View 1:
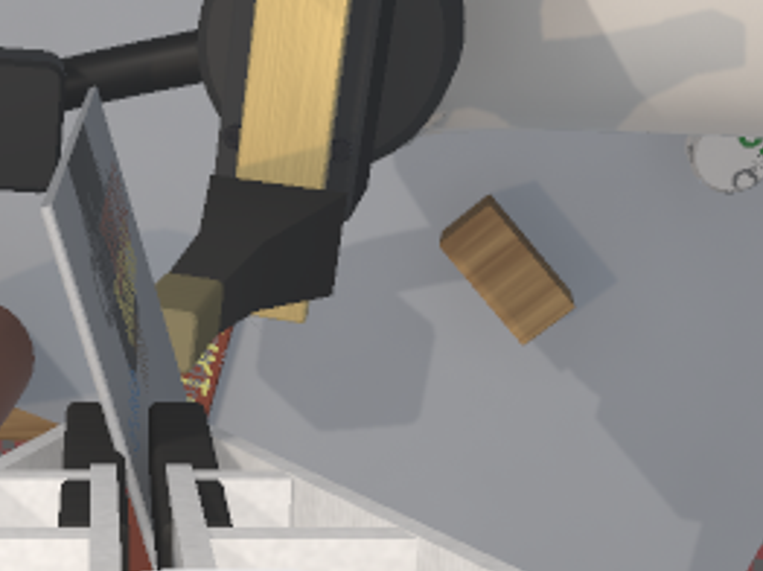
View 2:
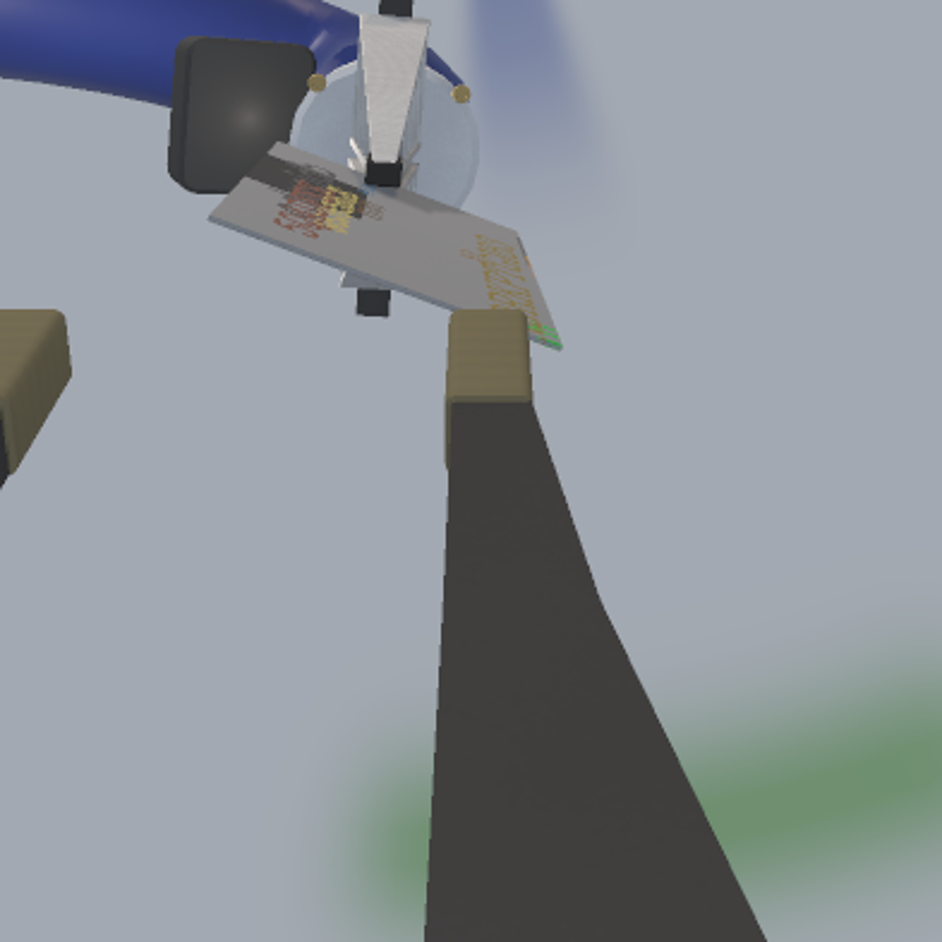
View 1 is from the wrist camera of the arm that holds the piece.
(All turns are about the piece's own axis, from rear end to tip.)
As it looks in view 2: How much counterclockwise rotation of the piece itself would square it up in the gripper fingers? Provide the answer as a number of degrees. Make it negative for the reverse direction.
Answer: 17
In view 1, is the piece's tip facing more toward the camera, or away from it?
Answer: away
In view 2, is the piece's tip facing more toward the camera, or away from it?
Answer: toward
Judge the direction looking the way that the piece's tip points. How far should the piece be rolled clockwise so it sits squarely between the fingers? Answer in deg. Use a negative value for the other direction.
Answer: 17
